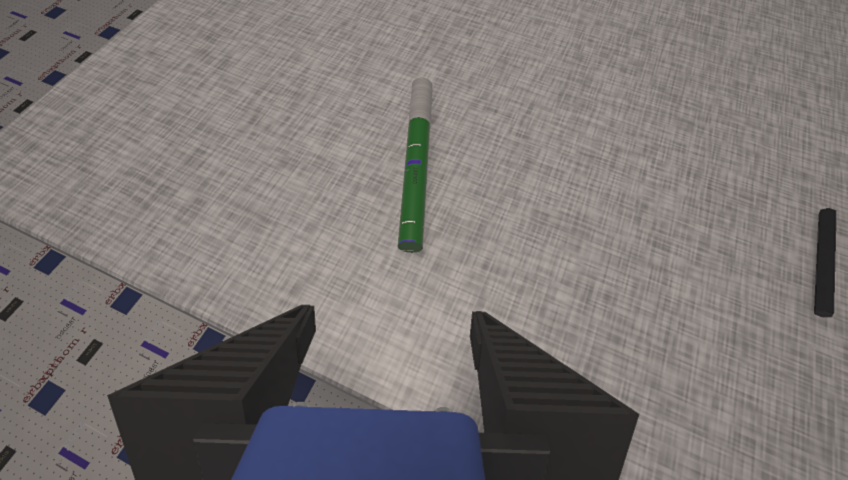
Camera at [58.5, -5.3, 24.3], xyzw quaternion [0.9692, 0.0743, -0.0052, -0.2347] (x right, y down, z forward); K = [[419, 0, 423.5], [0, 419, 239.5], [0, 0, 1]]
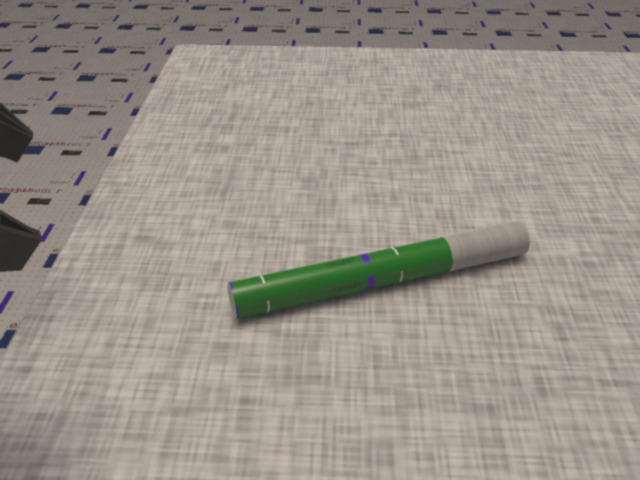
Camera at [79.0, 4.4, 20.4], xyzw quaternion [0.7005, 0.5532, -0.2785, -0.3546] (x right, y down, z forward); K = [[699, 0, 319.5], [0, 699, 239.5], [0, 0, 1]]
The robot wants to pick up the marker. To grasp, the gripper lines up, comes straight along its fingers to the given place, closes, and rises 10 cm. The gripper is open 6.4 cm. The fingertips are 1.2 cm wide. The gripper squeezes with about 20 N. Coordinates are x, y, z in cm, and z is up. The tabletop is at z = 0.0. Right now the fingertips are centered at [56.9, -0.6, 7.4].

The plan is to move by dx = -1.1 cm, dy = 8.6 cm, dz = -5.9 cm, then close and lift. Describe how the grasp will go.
It's held firmly, and lifts cleanly.

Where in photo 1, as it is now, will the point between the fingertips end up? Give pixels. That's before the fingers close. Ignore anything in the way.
[403, 213]

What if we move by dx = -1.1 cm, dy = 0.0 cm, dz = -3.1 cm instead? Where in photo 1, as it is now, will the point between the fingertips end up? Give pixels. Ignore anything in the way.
[372, 335]

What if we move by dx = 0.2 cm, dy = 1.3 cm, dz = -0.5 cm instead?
[403, 295]

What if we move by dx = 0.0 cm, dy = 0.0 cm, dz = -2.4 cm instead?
[395, 335]

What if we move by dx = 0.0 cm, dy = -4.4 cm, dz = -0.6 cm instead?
[372, 437]
